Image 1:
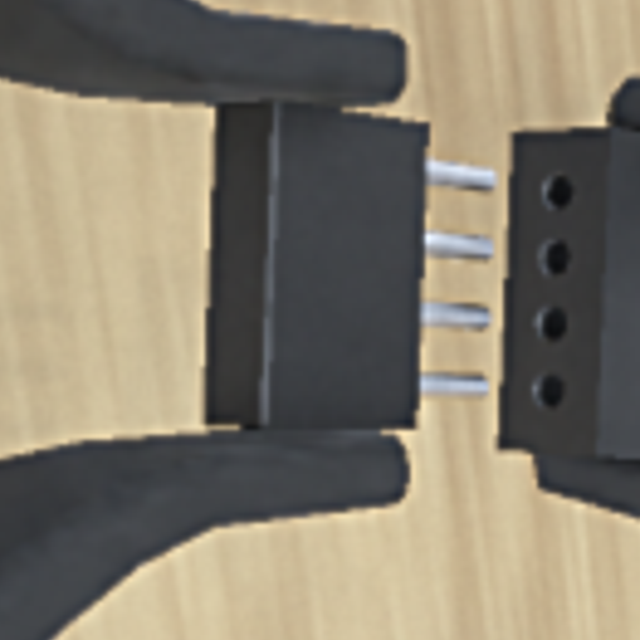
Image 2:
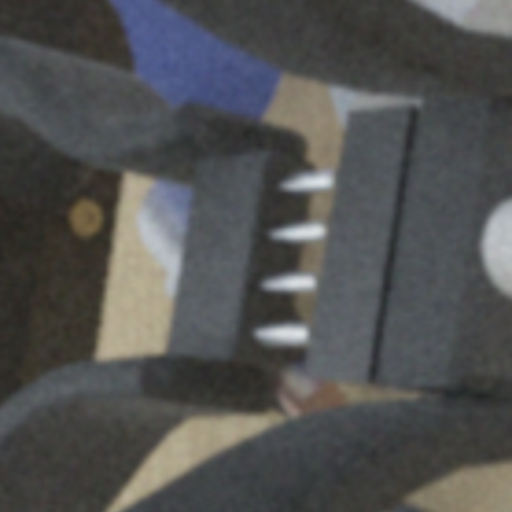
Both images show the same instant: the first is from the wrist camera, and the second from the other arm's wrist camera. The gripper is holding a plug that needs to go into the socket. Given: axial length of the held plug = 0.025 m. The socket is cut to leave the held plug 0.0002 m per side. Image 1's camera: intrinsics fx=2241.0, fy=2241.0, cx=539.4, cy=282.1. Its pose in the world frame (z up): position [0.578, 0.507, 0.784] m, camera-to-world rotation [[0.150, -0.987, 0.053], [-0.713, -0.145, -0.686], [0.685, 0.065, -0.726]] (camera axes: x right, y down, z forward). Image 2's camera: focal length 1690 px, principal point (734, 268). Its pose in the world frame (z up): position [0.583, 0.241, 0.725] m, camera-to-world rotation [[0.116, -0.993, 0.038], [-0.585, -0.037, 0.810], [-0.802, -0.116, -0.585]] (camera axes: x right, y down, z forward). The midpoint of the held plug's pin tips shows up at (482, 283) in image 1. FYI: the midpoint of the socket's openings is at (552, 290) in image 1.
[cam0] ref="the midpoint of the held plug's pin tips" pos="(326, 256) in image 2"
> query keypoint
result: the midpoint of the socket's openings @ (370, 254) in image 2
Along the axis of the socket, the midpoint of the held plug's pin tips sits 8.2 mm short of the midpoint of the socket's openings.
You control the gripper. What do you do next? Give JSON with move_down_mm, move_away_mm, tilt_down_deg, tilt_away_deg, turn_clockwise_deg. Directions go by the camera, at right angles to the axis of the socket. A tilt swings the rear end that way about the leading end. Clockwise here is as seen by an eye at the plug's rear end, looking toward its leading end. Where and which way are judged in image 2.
{"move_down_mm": -0.1, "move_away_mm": -0.2, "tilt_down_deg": -1, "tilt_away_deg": 0, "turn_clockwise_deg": 0}
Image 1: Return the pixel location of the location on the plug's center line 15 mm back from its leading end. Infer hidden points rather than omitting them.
(341, 272)
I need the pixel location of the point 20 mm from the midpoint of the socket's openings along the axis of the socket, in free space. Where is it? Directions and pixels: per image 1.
(375, 271)
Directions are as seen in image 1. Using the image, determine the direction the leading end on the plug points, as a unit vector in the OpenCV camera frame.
[0.62, 0.05, 0.78]
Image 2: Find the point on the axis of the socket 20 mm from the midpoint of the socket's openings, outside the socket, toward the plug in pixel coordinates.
(264, 257)
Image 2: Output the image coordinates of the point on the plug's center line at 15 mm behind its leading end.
(250, 261)
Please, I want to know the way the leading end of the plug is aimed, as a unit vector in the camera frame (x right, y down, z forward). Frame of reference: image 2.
[0.70, -0.03, -0.71]
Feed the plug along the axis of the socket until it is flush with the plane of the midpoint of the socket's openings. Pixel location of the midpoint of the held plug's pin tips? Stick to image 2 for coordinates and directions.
(372, 254)
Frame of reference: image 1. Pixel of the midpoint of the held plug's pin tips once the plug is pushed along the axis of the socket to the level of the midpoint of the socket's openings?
(550, 291)
